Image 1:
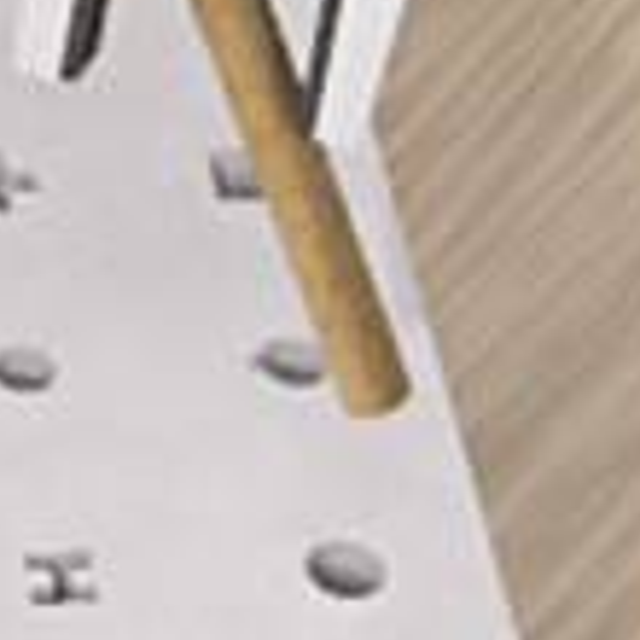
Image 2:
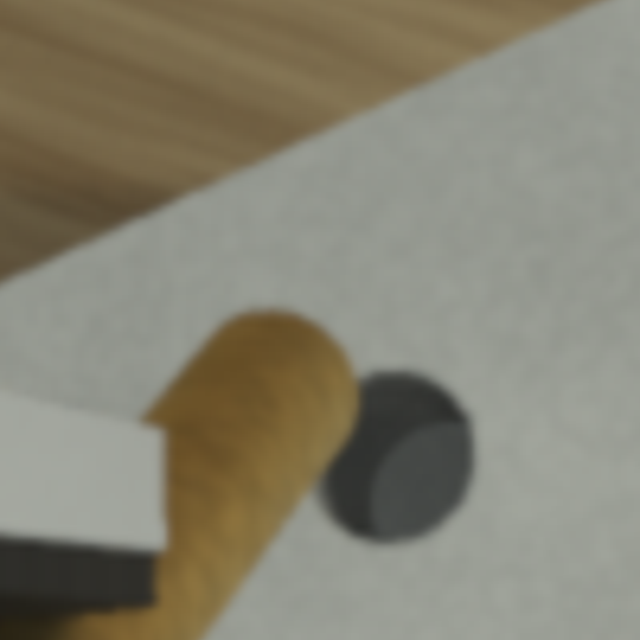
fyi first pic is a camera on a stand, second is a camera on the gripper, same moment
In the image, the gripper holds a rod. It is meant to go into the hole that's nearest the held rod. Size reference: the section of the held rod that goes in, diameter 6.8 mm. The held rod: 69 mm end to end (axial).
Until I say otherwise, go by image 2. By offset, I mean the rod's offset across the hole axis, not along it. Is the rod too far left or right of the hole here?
left
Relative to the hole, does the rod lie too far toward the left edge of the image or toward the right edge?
It lies too far toward the left edge.
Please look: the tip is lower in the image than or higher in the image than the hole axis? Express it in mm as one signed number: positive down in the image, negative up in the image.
0.1
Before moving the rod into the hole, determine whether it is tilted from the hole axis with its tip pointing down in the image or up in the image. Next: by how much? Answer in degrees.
up, 26°
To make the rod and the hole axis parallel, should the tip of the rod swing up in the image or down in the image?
down
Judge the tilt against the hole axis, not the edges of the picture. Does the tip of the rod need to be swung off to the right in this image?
No.
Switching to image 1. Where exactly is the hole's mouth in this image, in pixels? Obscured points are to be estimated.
(346, 567)
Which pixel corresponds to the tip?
(378, 396)
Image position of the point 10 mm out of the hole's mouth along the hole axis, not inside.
(360, 495)
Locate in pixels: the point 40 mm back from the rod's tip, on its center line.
(244, 39)
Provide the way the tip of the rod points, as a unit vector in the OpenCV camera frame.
[0.34, 0.84, 0.41]
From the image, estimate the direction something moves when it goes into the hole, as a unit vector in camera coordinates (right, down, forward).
[-0.07, 0.78, 0.63]
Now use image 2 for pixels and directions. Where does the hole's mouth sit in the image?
(387, 456)
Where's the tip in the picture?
(275, 391)
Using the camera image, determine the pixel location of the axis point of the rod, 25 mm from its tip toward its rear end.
(95, 623)
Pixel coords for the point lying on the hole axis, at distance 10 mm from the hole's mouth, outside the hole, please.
(348, 427)
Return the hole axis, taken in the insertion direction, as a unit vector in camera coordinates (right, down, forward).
[0.23, 0.00, 0.97]
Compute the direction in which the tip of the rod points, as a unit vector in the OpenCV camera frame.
[0.29, -0.45, 0.85]
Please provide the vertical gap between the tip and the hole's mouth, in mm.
22.4 mm
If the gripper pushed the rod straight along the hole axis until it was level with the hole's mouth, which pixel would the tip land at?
(370, 459)
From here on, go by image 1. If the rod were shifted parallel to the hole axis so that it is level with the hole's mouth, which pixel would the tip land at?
(346, 561)
